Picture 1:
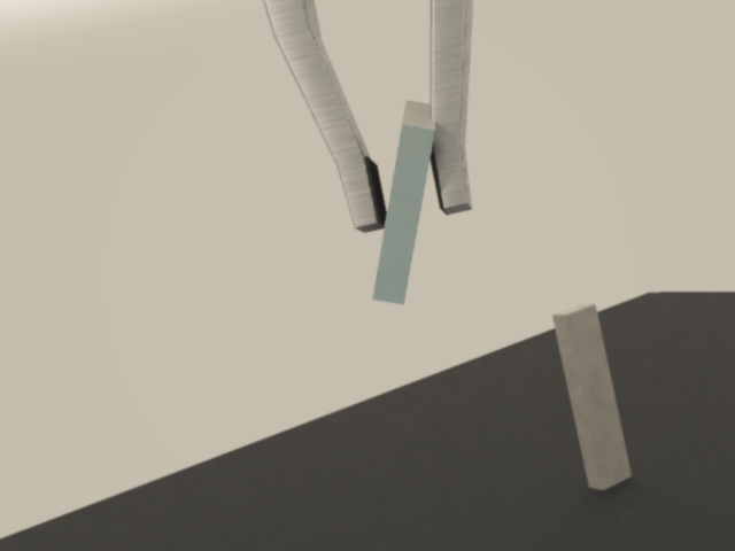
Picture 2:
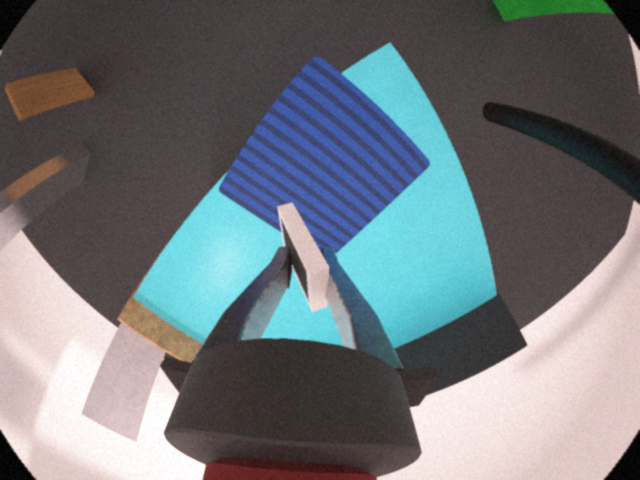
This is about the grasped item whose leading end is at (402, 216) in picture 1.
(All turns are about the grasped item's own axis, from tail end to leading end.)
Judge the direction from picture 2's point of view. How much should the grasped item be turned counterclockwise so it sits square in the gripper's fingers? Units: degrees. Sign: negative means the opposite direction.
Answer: -23

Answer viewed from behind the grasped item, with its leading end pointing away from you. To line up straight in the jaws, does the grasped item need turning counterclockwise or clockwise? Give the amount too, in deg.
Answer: 23° clockwise
